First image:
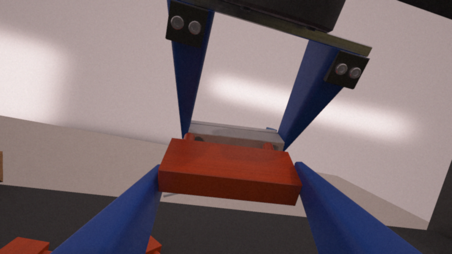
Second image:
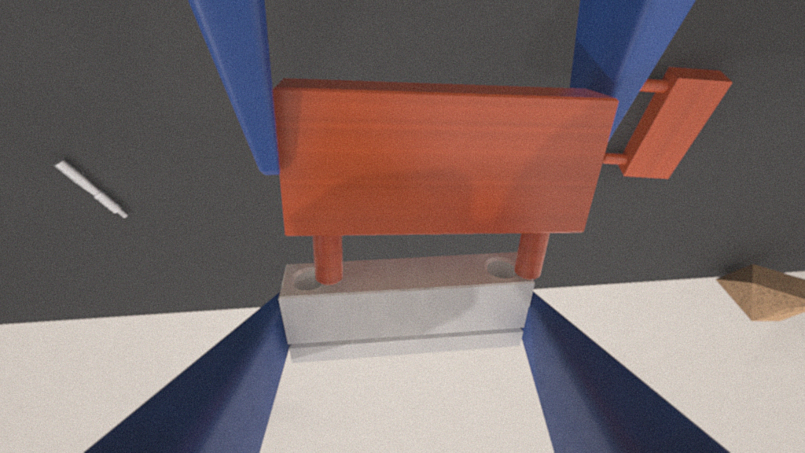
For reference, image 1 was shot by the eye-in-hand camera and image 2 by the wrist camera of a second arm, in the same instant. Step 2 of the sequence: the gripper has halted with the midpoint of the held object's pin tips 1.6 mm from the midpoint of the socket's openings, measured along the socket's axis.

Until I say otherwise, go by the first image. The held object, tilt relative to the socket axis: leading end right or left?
right

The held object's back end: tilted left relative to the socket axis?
yes

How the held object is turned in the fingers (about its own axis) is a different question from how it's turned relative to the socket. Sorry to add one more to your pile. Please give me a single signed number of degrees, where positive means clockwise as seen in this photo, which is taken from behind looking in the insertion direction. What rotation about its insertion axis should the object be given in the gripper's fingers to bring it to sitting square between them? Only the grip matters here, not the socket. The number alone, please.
-9

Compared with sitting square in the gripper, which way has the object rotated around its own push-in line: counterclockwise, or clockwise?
It has rotated clockwise, by 9 degrees.

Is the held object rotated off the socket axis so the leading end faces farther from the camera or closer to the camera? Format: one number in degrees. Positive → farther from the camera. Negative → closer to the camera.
-5

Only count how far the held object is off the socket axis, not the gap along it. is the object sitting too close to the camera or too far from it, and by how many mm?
too close to the camera, 5 mm

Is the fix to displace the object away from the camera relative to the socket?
Yes
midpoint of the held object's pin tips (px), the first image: (229, 141)
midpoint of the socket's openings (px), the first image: (236, 146)
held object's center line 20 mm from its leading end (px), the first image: (229, 160)
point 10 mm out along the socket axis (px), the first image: (237, 154)
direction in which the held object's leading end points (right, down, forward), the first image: [-0.01, -0.44, 0.90]
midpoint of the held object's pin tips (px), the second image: (430, 276)
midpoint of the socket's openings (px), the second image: (407, 272)
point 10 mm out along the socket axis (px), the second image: (408, 239)
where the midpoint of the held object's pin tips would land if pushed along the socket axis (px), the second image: (430, 281)
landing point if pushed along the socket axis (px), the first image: (228, 140)
